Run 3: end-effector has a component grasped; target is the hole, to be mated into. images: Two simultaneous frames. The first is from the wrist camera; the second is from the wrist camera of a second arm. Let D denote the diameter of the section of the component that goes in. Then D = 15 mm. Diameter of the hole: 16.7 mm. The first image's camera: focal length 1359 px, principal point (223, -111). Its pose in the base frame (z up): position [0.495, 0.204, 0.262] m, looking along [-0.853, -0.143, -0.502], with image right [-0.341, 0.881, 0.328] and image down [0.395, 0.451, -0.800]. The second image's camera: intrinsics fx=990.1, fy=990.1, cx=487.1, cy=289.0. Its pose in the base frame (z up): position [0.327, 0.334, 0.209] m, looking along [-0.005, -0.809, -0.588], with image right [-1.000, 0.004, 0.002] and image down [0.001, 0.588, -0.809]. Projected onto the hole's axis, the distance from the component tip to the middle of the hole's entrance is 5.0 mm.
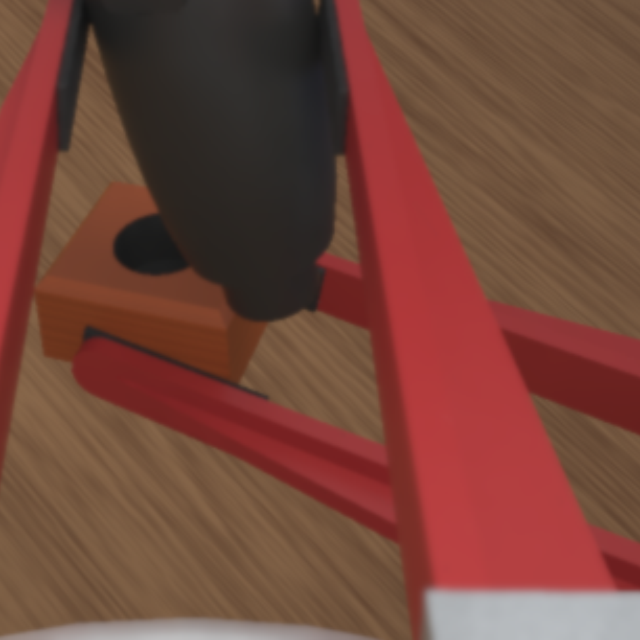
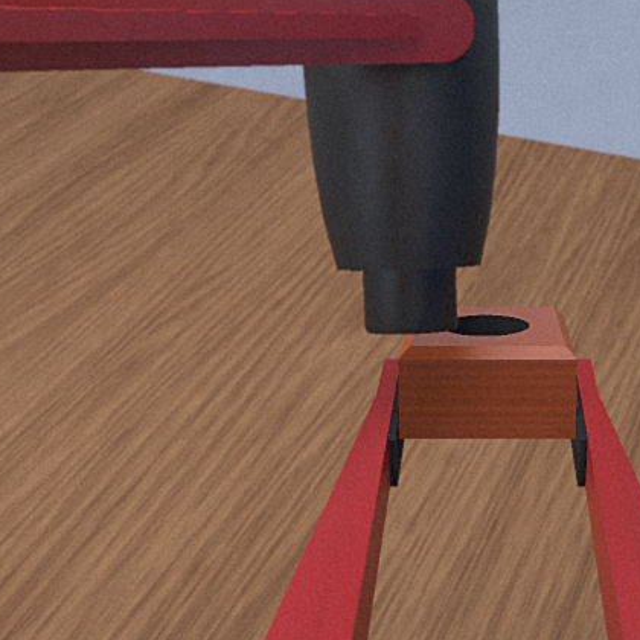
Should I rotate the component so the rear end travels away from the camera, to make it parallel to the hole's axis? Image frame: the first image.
No
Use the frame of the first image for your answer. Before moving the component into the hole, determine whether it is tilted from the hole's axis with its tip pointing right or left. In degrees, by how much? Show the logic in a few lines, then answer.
Tip at (273, 290)
30 mm back along its center line: (232, 126)
If it were straight, that would be at (263, 125)
The difference has a component of 30.7 px left
At about 6.88 px/mm, that's 30.7 / 6.88 = 4.5 mm
Its rear end leans asin(4.5 / 30) = 9° that way, so its tip points right
Answer: Right, 9°
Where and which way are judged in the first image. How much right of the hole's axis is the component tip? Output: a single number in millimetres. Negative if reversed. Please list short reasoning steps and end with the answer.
Tip at (273, 290), hole at (161, 242)
Gap along the axis ≈ 5.0 mm
Pushed straight in, it lands at (274, 316)
Its miss has a component of 106.5 px right
Scale that way ≈ 6.18 px/mm
Offset = 106.5 / 6.18 = 17.2 mm
Answer: 17.2
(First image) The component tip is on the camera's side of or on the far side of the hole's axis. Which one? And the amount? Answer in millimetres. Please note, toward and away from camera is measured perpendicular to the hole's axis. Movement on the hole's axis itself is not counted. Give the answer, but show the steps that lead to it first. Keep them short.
The first image: tip at (273, 290), hole at (161, 242)
The second image: tip at (411, 330), hole at (484, 325)
Let g be the gap along the axis, d the offset away from the first image's camera, and s the offset to the right in the first image
s ≈ 17.2 mm
In the first image it looks -9.0 mm out along the axis: 0.79 g + 0.61 d - 0.03 s = -9.0
In the second image it looks -11.8 mm across the axis (right is positive): 0.92 d + 0.4 s = -11.8
Solving: g = 4.9 mm, d = -20.3 mm
Answer: Camera's side, 20.3 mm
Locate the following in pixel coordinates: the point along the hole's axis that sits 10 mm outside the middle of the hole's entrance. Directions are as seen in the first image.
(156, 193)
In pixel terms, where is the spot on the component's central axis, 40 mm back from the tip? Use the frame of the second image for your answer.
(402, 79)
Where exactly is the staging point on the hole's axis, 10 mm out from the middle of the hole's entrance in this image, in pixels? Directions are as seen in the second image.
(484, 272)
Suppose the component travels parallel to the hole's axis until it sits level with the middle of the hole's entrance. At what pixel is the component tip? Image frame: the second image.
(412, 360)
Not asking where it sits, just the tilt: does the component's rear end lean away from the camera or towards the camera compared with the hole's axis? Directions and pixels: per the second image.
Away
